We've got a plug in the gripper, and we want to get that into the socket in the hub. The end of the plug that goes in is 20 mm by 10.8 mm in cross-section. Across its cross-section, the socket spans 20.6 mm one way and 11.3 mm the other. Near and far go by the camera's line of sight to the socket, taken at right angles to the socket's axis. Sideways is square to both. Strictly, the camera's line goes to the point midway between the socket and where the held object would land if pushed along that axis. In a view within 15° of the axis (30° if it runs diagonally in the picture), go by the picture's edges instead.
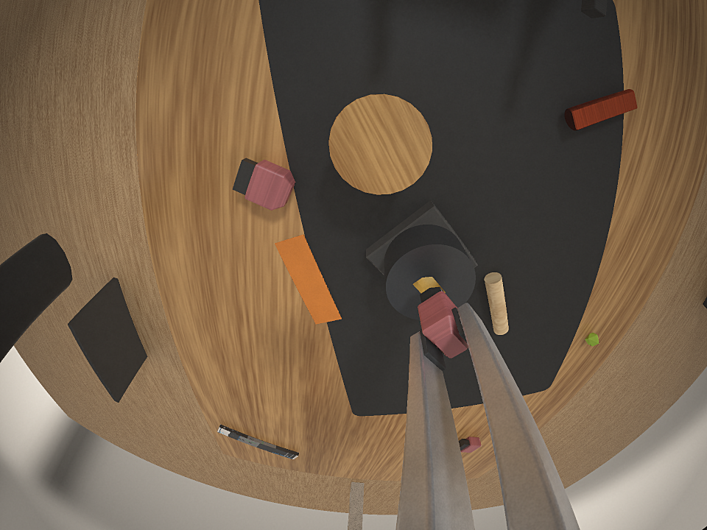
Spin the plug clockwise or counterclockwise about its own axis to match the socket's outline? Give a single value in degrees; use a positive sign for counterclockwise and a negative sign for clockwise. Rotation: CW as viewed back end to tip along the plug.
0.0

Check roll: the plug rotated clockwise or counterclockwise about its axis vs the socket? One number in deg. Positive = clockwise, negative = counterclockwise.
0.0

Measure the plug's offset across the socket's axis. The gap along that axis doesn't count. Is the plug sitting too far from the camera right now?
No

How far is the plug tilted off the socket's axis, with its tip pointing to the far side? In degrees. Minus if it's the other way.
0.3

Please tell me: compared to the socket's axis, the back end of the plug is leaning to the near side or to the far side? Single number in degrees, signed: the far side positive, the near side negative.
-0.3

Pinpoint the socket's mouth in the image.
(430, 290)

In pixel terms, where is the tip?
(438, 300)

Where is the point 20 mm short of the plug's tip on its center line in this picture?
(445, 325)

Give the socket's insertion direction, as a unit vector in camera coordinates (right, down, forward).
[0.05, -0.51, 0.86]

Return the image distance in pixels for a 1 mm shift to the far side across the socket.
1.4

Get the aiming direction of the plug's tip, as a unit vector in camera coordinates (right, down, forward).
[0.05, -0.51, 0.86]

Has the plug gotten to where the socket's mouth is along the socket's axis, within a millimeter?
no

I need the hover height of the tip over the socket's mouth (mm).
12.2 mm

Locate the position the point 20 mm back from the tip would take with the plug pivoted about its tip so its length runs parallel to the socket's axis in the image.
(445, 325)

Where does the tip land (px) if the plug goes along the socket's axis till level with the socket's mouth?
(434, 287)
